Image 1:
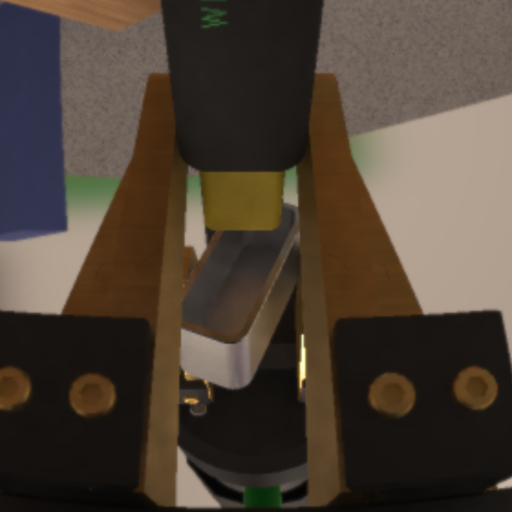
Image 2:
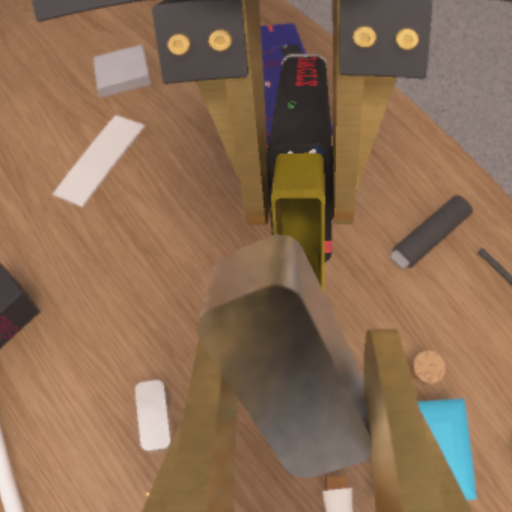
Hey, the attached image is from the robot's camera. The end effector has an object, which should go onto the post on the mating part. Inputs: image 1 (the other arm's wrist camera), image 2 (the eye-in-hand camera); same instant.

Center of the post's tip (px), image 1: [242, 142]
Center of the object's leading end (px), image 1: [240, 261]
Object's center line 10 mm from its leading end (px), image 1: [242, 289]
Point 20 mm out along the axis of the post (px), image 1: [242, 204]
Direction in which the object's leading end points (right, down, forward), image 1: [-0.03, -0.78, -0.62]
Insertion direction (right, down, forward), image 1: [0.00, -0.63, -0.78]
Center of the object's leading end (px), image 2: [293, 331]
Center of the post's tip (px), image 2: [299, 250]
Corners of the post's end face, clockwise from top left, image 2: [270, 190], [324, 189], [324, 302], [278, 302]
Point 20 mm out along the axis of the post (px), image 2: [297, 306]
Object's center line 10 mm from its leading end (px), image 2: [293, 362]
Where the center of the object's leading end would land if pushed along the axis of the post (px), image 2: [297, 231]
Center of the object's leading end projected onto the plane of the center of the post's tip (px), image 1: [240, 170]

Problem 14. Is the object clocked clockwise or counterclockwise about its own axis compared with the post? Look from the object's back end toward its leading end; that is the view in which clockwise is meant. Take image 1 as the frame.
Counterclockwise

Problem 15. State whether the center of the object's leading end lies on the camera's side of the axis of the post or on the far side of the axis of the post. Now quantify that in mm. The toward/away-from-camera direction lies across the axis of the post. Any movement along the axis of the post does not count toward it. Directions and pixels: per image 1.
5.8 mm to the camera's side

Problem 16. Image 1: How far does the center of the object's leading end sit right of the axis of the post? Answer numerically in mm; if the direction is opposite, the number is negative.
-0.3

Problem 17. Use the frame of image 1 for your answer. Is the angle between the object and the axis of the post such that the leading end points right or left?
Left

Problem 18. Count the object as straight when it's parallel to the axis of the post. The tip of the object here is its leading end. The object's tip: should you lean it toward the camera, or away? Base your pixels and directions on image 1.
toward

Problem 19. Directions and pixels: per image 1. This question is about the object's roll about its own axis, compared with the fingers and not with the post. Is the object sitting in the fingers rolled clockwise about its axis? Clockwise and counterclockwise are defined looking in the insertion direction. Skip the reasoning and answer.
No
